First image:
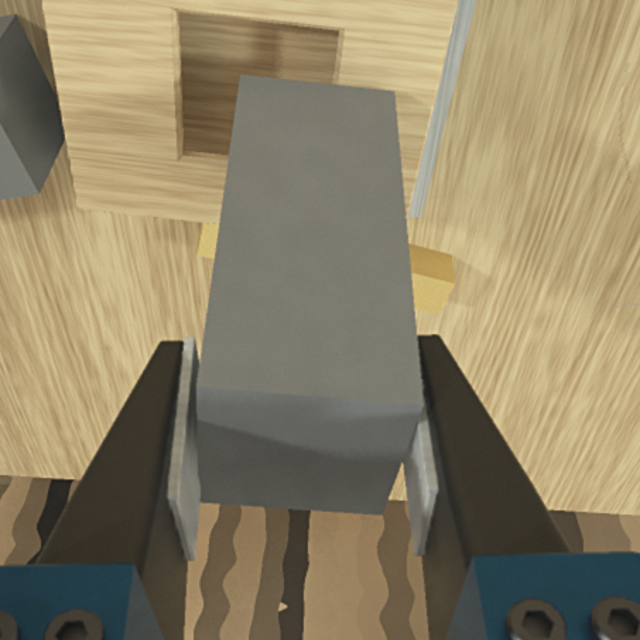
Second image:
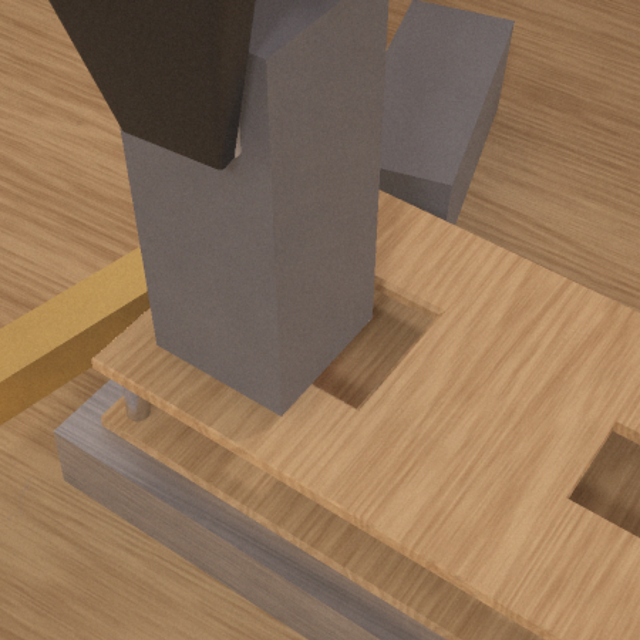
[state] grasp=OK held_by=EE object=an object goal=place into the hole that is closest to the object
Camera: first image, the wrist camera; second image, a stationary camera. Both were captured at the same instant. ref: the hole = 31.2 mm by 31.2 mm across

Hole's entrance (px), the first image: (254, 100)
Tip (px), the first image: (309, 150)
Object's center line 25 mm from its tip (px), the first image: (307, 226)
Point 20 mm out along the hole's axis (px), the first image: (243, 155)
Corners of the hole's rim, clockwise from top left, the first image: (175, 13), (339, 33), (322, 173), (182, 158)
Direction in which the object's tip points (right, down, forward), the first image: [0.02, -0.79, 0.61]
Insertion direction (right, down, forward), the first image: [0.06, -0.78, 0.63]
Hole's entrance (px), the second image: (334, 322)
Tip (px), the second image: (265, 331)
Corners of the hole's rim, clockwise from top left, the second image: (227, 333), (315, 248), (439, 311), (356, 405)
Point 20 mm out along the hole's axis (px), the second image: (340, 250)
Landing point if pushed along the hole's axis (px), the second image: (265, 339)
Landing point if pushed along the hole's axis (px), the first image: (310, 143)
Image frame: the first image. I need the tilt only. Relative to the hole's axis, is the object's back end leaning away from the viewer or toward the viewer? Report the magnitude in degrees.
1° away
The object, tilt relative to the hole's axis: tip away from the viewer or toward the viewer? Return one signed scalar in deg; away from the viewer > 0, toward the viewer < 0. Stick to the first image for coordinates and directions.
-1
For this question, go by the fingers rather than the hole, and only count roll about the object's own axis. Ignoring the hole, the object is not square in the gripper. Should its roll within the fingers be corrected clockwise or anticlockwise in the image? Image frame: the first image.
Anticlockwise
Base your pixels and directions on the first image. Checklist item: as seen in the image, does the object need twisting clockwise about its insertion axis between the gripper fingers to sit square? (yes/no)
No
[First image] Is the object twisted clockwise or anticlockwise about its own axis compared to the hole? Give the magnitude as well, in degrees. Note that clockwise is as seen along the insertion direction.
1° clockwise
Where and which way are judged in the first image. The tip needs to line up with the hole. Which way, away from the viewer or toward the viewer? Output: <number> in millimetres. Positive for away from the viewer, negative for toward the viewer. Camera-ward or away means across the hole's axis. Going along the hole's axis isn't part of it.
-7.6
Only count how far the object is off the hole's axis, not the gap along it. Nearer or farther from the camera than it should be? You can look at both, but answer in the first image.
farther
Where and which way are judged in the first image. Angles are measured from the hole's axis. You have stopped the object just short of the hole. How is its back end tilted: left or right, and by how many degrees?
Right, 2°
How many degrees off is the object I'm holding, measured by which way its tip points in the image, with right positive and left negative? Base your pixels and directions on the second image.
2°
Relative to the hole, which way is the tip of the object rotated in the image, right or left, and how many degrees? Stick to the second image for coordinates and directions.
Right, 2 degrees
